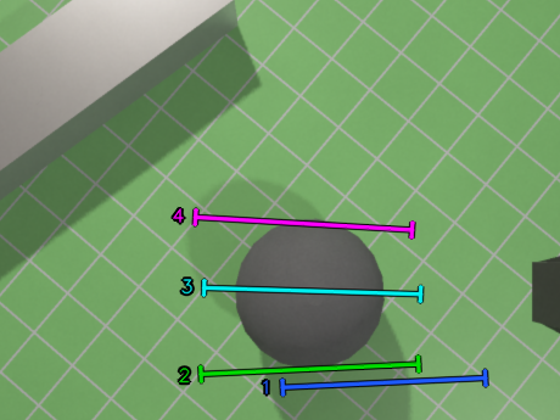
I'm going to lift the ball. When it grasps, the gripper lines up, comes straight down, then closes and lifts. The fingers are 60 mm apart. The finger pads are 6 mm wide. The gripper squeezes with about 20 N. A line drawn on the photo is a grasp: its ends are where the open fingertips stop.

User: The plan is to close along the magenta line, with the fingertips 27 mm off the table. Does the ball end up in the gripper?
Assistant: No
